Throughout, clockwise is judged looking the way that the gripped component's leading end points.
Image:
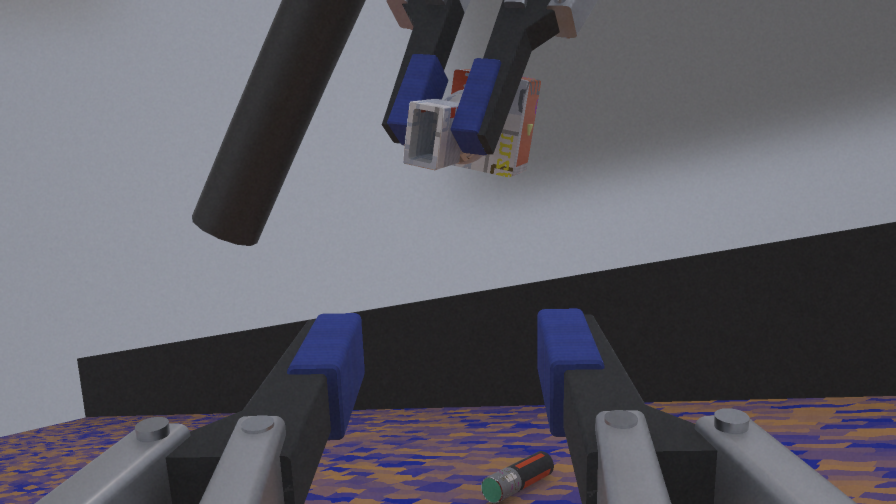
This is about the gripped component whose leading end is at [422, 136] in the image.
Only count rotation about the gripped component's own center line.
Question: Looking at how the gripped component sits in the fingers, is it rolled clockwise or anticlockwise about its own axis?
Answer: anticlockwise
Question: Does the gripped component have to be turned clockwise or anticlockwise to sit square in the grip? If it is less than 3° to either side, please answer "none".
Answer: clockwise
